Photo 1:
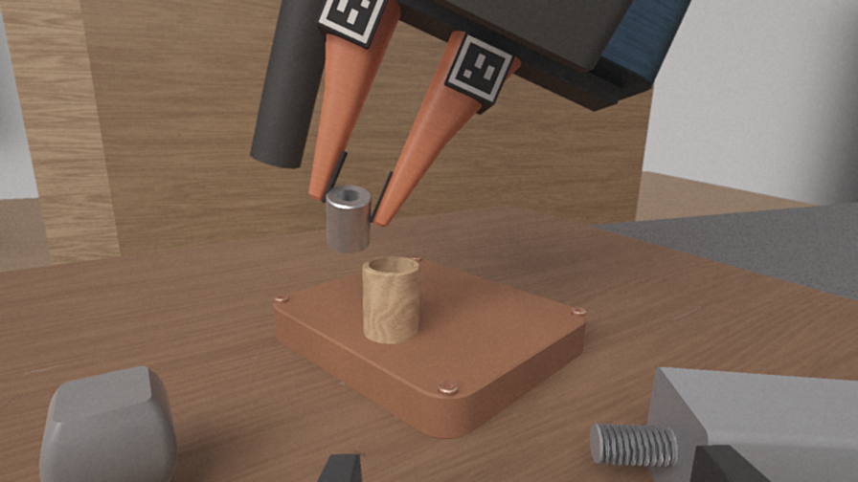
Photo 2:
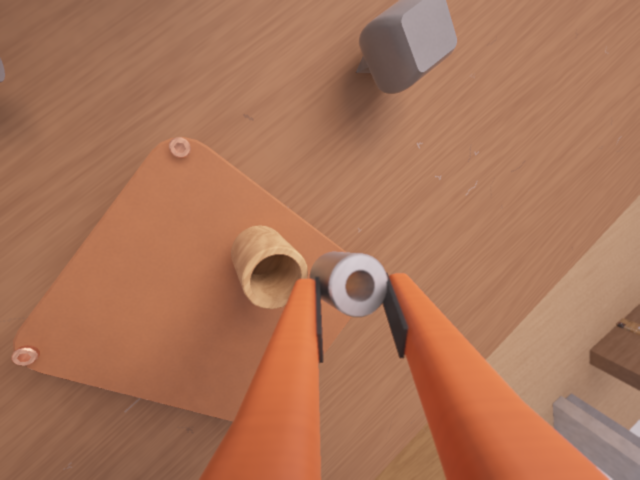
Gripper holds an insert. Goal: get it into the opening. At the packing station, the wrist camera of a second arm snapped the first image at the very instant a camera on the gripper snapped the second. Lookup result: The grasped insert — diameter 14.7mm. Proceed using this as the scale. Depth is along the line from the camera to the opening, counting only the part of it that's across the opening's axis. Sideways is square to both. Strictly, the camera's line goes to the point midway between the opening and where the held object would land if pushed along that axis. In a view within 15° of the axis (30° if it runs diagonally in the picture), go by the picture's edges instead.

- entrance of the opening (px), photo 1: (391, 264)
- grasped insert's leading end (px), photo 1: (348, 240)
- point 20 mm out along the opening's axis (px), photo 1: (391, 209)
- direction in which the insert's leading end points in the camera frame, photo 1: [-0.10, 0.82, 0.57]
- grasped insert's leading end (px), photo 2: (334, 277)
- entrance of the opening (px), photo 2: (276, 278)
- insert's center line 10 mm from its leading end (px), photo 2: (347, 281)
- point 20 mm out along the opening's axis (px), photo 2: (299, 312)
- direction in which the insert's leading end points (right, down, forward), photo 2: [-0.28, 0.01, 0.96]
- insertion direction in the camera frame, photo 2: [-0.40, -0.28, 0.87]
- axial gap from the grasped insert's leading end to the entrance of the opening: 8.7 mm
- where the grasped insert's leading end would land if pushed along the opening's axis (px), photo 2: (321, 266)
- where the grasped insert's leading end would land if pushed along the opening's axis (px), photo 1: (349, 264)
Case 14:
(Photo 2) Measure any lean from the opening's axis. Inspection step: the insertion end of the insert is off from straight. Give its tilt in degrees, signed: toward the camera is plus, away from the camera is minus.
-18°
